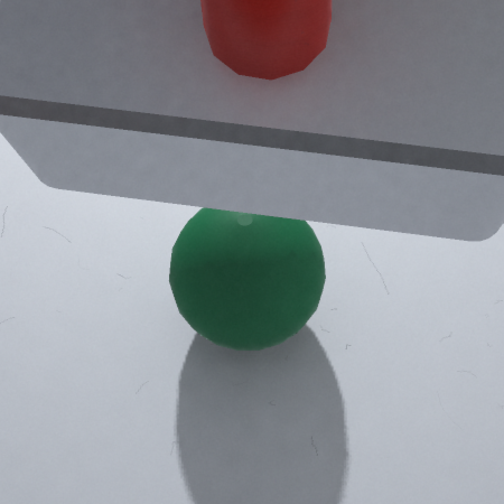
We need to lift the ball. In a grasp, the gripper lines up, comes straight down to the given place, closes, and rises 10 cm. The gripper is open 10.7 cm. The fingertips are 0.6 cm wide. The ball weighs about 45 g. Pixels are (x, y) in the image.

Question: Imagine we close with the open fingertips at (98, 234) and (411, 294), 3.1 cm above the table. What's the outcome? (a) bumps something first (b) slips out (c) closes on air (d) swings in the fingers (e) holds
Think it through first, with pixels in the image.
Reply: Way in: clear.
The fingers overlap it by 2.1 cm from their tips.
Width at the pads: 5.0 cm
Once gripped, the pads press on it about 10° from head-on.
Weight: about 45 g
Center of mass: (247, 272), 0.0 cm horizontally from the middle of where it's gripped
The pads can hold that.
Answer: e
